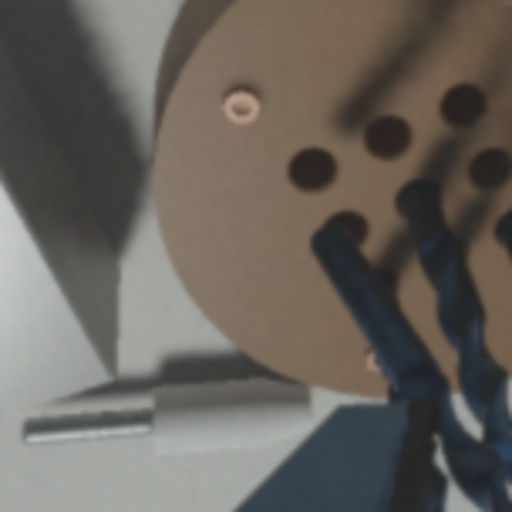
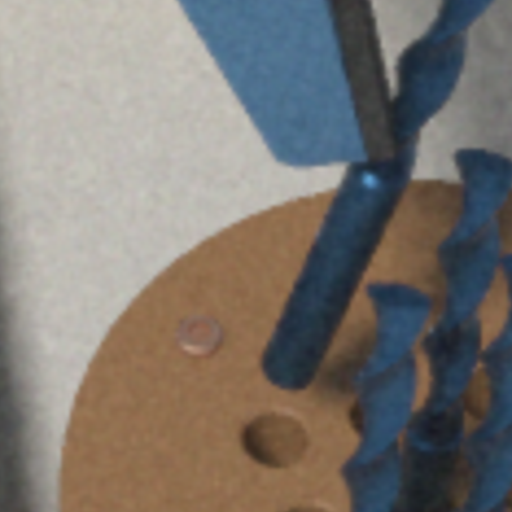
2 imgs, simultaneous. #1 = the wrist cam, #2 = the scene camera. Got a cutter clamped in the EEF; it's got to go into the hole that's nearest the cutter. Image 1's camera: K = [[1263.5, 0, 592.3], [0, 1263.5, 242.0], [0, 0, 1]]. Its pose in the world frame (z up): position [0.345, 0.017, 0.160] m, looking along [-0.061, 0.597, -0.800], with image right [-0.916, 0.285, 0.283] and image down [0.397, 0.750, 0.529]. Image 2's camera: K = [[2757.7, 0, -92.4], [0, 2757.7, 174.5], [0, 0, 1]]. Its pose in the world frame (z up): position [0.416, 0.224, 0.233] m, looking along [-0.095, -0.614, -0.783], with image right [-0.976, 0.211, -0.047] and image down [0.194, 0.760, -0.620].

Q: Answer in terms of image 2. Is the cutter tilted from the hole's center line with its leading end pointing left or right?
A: left

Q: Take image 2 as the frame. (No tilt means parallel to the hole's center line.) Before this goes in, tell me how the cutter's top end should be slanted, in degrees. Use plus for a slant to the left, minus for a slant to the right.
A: +11°

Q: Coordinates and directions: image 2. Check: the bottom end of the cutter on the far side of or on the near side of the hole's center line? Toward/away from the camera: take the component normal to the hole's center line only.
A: near side

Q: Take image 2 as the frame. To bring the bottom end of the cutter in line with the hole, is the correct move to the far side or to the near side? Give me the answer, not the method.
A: far side

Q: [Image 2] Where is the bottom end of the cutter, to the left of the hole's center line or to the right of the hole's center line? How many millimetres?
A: right, 0.3 mm

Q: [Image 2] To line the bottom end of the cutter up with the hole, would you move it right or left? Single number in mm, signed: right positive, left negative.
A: -0.3
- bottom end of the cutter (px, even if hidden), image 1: (328, 239)
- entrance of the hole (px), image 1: (313, 169)
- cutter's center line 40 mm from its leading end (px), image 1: (460, 443)
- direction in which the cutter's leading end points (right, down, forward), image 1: [-0.47, -0.48, 0.74]
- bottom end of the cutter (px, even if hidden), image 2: (286, 370)
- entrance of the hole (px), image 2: (276, 436)
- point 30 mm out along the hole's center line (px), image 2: (296, 240)
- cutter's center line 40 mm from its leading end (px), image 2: (422, 80)
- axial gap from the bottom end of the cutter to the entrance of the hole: 13.6 mm
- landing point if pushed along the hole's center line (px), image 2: (277, 454)
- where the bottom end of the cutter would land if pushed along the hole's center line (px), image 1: (316, 182)
